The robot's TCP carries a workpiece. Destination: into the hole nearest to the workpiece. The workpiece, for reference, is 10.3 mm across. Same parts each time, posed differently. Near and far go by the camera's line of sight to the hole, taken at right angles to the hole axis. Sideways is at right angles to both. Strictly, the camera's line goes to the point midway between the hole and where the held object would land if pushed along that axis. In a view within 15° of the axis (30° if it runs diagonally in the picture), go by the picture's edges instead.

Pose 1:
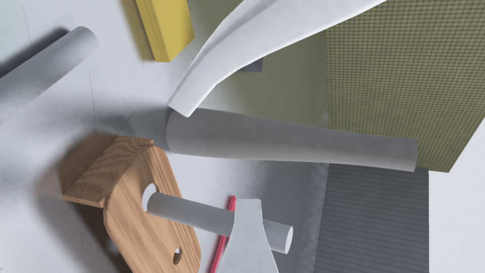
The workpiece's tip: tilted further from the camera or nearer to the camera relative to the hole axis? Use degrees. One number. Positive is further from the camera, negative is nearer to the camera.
2

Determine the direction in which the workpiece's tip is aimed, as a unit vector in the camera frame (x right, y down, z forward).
[-0.92, -0.15, 0.37]

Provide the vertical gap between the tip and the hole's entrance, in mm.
2.6

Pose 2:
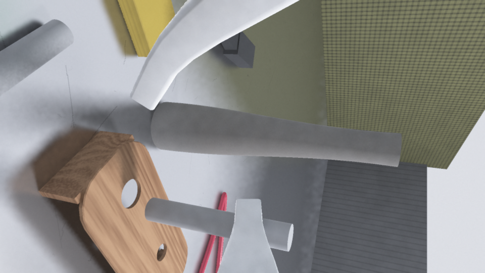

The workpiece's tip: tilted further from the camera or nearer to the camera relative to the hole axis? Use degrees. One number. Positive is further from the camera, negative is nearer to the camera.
0

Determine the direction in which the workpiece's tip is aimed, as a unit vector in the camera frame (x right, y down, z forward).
[-0.94, -0.10, 0.34]

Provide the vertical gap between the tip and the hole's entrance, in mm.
10.3

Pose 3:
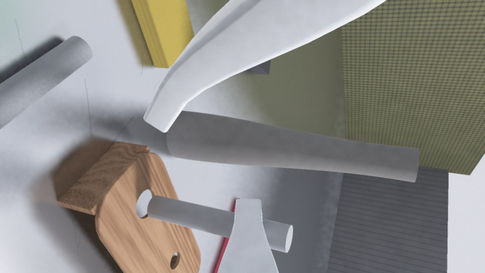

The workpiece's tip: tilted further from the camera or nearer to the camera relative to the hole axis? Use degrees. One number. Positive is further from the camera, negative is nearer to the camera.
0

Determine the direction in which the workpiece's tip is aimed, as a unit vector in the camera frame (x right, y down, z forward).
[-0.92, -0.11, 0.38]

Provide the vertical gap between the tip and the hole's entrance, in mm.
5.1

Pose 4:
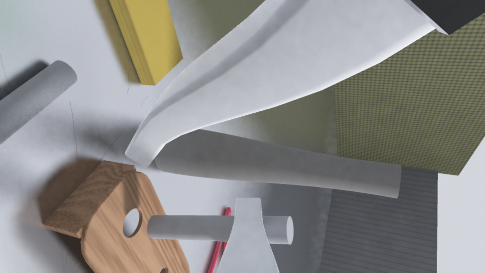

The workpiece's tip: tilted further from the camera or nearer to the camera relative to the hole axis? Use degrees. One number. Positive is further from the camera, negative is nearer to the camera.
5

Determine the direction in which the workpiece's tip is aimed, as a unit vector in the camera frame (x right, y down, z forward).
[-0.92, 0.08, 0.38]

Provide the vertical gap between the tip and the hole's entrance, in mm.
11.4

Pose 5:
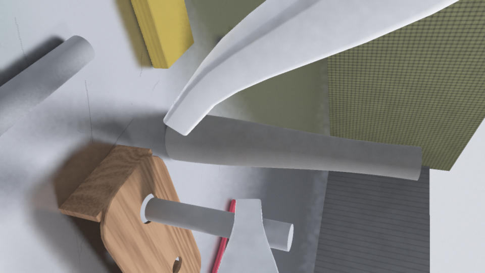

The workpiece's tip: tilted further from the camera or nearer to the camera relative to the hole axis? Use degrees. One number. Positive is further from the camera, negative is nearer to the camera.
0

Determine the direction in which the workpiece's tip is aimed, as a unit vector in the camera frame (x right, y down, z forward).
[-0.94, -0.10, 0.34]

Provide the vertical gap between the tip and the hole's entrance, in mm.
1.1
